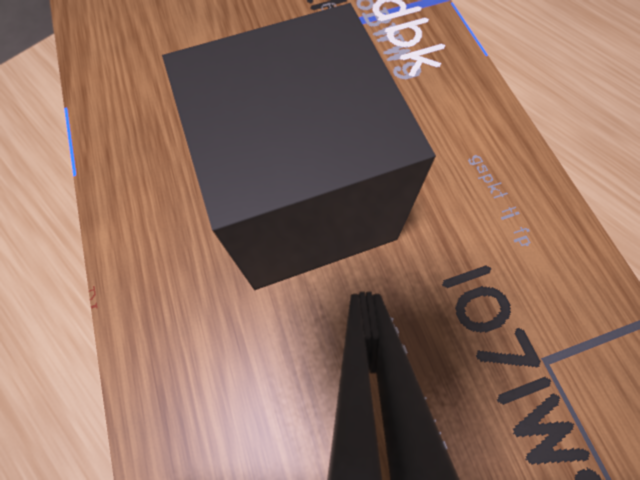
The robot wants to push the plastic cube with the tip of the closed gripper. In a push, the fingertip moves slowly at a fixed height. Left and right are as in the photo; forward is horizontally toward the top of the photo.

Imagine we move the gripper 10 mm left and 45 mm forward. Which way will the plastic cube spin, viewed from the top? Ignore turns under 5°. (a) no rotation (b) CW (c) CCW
c

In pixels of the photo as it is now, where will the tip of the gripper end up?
(327, 162)

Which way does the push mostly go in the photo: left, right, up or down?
up

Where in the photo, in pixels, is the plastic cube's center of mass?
(297, 161)

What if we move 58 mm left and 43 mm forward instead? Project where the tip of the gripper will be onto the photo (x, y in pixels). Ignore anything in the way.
(169, 168)

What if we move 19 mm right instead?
(436, 308)

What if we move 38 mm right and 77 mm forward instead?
(469, 79)
